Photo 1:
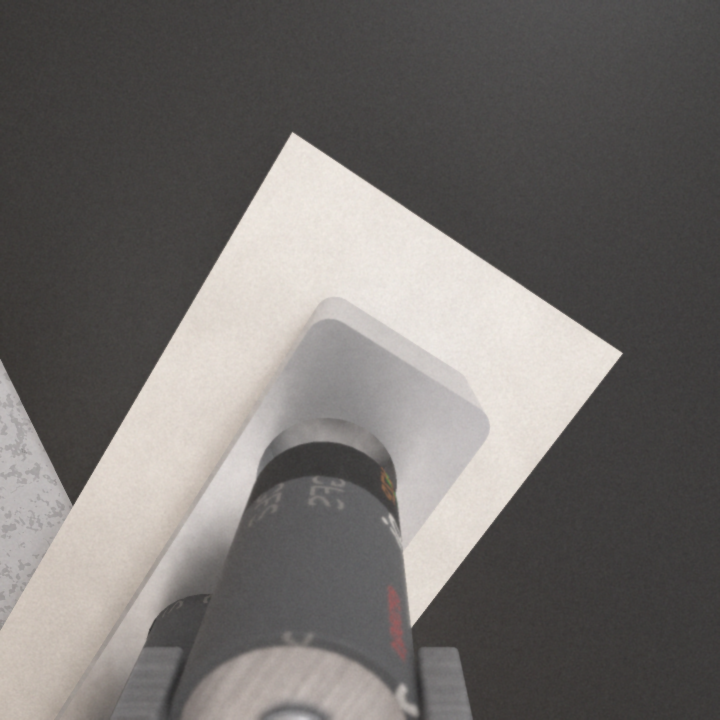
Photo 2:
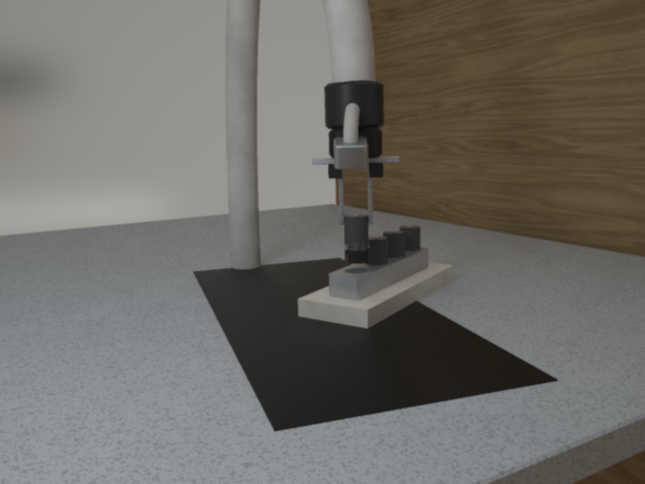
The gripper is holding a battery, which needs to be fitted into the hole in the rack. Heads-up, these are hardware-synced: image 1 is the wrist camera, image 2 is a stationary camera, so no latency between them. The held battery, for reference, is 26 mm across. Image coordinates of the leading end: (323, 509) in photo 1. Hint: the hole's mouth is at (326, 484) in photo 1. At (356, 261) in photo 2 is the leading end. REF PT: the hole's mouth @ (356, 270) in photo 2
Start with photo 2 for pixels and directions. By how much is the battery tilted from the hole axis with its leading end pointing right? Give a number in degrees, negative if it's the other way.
0
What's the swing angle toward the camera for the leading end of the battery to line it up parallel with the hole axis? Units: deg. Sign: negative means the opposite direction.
0
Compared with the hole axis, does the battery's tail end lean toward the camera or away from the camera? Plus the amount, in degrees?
0 degrees
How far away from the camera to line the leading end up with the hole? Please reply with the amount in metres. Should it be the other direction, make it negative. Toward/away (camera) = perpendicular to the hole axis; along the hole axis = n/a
0.0000
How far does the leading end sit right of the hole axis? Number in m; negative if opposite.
0.0000
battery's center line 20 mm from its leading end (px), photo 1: (315, 575)
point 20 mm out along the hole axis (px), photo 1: (320, 539)
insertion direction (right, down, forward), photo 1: [0.00, -0.25, 0.97]
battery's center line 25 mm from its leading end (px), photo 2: (356, 238)
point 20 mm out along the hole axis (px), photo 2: (356, 252)
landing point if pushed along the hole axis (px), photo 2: (356, 270)
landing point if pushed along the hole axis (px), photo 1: (326, 484)
